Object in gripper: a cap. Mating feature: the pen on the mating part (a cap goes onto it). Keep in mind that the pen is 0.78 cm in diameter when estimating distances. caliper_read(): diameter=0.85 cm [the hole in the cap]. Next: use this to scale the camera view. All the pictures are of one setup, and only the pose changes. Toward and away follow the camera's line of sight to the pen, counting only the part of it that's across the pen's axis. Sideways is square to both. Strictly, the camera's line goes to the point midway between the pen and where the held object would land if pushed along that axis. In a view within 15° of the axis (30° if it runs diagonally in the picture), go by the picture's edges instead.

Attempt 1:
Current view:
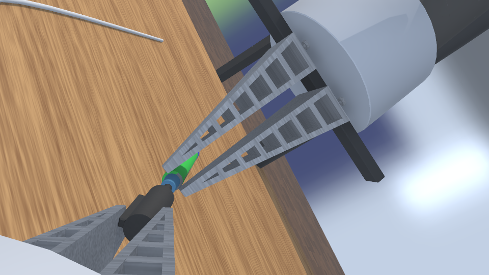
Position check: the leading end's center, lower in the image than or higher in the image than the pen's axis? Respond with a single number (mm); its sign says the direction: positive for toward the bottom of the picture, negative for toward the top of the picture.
0.0
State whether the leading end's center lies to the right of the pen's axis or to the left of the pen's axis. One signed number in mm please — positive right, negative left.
-0.2
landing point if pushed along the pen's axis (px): (164, 192)
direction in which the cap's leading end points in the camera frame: [0.02, -0.18, 0.98]
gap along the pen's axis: 6.1 mm

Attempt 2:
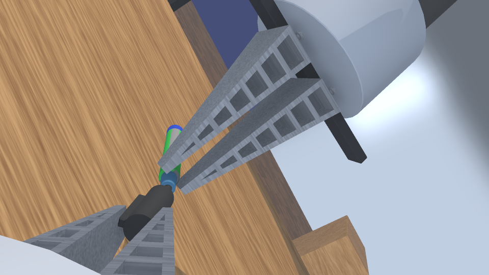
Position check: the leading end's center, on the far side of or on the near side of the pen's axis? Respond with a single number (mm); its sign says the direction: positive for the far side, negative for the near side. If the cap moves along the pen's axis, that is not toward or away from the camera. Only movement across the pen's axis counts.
-2.6
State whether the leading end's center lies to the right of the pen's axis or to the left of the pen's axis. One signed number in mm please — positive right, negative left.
-2.3
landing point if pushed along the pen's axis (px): (162, 190)
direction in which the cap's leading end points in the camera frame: [0.02, -0.18, 0.98]
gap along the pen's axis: 6.4 mm

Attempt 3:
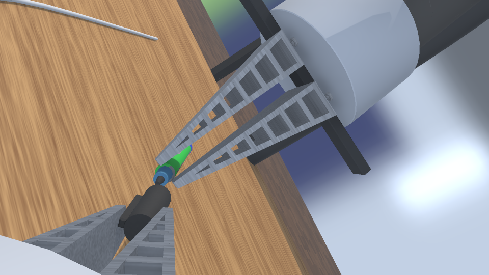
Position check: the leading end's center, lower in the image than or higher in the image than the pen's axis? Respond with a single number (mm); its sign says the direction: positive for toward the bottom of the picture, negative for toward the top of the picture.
1.7
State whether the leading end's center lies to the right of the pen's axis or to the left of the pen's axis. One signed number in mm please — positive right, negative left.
3.0
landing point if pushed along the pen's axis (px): (164, 187)
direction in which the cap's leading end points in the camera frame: [-0.03, -0.19, 0.98]
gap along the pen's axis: 12.9 mm

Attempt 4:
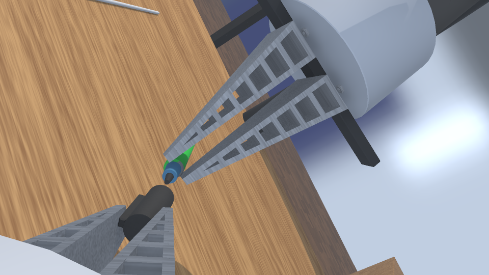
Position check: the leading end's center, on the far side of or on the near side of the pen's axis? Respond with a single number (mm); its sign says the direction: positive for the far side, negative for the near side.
1.7
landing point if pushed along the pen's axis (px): (166, 185)
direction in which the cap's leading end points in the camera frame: [0.02, -0.18, 0.98]
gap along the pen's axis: 12.3 mm

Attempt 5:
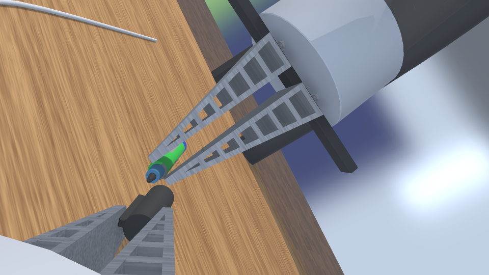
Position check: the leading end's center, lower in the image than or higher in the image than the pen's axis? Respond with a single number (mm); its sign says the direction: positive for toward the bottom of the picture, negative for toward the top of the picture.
1.1
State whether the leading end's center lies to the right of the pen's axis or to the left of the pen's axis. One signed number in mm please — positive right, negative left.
10.4
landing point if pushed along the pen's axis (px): (170, 182)
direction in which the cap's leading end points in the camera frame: [0.02, -0.18, 0.98]
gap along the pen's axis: 20.7 mm

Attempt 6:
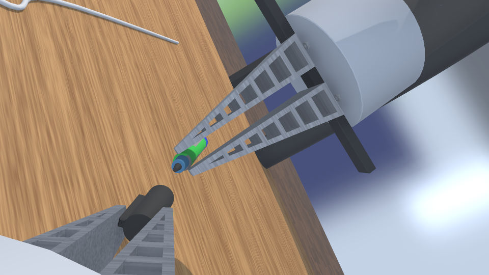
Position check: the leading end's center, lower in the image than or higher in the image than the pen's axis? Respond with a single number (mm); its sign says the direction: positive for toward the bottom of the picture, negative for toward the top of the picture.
4.7
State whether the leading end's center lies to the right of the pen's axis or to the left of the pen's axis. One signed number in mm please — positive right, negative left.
0.3
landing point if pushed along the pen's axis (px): (176, 178)
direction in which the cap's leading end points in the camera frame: [0.02, -0.18, 0.98]
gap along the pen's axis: 29.5 mm
